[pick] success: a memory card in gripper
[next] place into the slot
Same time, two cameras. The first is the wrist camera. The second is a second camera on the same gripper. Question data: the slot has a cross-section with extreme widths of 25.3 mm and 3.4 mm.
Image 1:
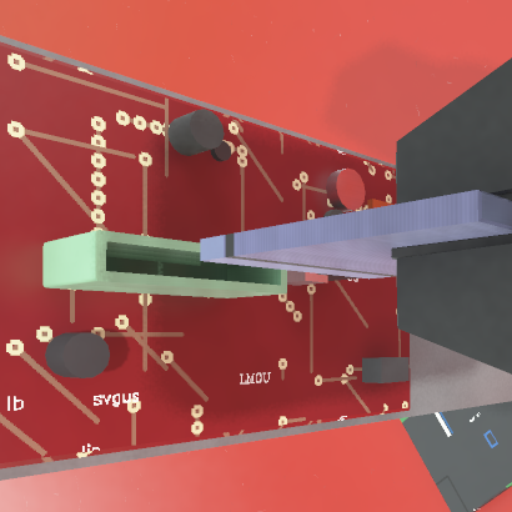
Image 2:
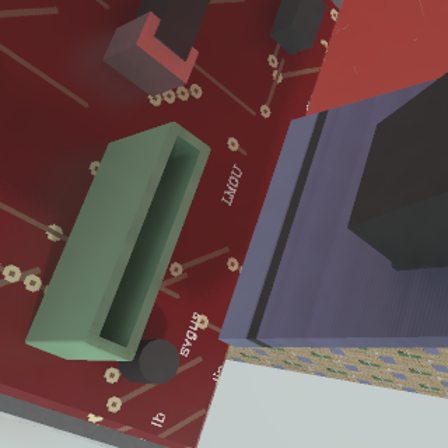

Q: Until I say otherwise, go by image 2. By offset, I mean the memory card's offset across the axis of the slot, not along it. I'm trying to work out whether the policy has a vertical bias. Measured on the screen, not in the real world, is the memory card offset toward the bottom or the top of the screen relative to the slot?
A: Bottom
